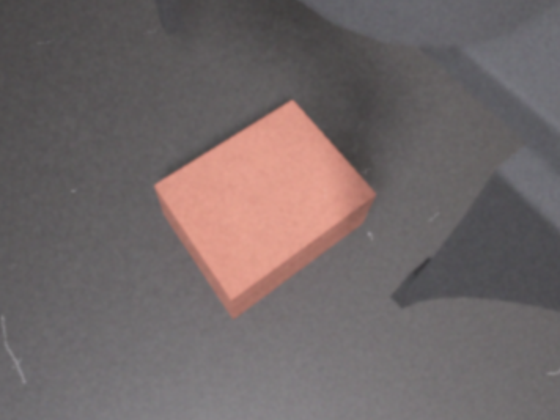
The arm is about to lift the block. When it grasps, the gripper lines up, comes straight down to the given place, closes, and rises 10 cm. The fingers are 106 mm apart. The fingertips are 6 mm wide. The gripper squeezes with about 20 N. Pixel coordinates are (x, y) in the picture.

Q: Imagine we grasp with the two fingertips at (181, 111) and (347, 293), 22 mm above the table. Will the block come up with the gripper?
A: Yes.
